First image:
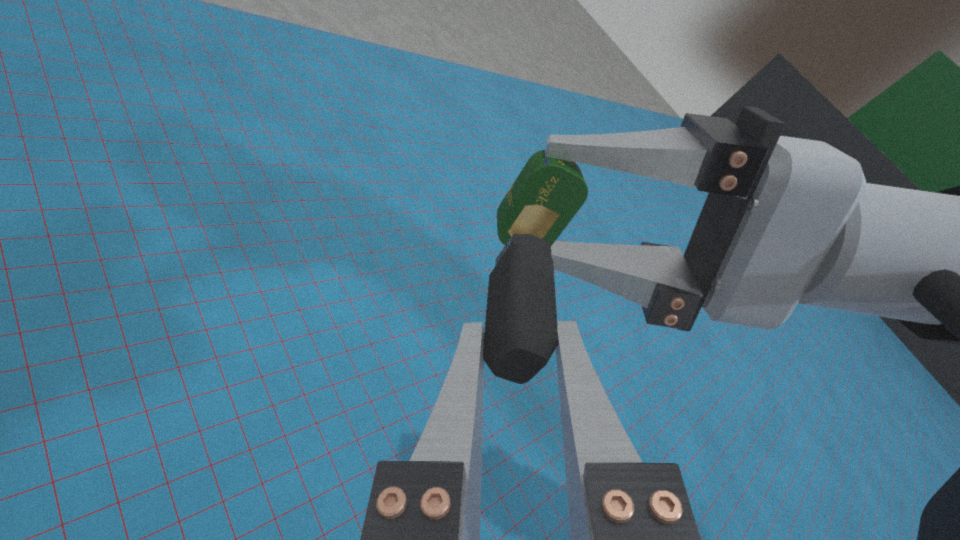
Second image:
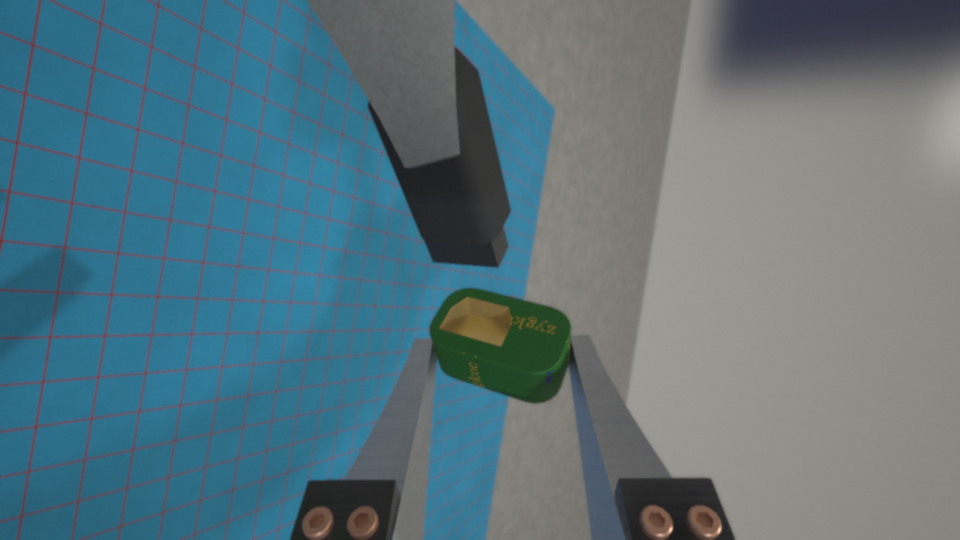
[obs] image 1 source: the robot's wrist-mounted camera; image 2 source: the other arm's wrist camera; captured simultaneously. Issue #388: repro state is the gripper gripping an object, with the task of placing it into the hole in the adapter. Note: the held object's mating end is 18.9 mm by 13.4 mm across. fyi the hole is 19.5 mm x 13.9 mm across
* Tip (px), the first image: [520, 253]
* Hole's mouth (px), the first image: [531, 226]
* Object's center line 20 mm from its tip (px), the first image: [520, 292]
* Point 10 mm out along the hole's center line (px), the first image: [533, 239]
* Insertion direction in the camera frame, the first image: [0.01, -0.59, 0.81]
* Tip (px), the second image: [474, 248]
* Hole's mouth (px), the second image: [478, 319]
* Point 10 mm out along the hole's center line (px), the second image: [475, 296]
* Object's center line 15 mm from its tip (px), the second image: [459, 202]
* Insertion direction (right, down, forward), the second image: [0.11, 0.69, 0.71]
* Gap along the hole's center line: 22.4 mm
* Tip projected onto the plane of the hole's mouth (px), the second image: [482, 303]
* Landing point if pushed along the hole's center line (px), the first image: [516, 222]
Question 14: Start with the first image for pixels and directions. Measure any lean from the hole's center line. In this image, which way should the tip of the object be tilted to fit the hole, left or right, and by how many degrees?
Left, 5.3 degrees
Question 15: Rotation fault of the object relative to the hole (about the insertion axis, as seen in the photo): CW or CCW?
CCW
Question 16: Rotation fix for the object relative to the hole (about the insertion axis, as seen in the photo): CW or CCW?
CW
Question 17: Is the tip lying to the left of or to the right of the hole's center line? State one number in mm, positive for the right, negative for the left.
-5.5
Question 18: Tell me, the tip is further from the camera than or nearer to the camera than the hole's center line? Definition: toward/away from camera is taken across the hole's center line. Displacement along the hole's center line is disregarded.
Nearer
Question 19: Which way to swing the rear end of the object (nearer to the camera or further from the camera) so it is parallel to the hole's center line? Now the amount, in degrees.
6.5° nearer
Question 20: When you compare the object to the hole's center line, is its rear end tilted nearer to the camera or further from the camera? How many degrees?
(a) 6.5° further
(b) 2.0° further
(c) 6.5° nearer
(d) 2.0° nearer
a
